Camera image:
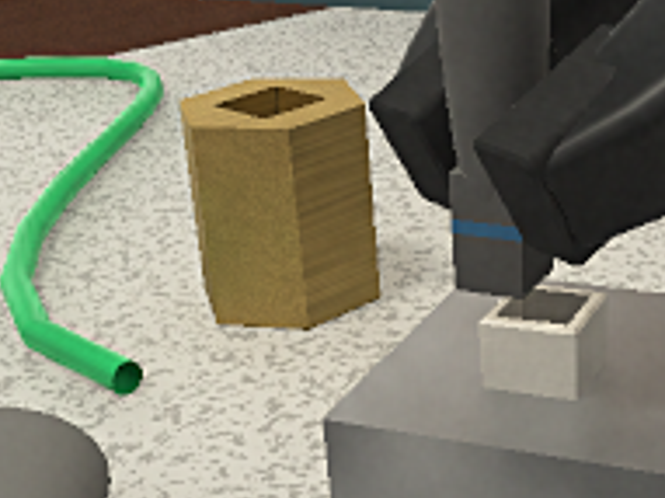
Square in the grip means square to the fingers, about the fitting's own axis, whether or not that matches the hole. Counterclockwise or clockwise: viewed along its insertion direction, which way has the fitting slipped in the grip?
It has slipped counterclockwise in the grip.

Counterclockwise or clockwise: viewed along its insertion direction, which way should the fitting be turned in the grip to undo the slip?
It should be turned clockwise in the grip.

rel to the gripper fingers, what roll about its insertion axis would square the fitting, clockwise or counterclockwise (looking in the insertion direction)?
clockwise

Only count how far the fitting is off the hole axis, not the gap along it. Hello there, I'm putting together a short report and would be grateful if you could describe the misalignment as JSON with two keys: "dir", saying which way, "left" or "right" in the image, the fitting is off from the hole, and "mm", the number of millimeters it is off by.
{"dir": "left", "mm": 4}
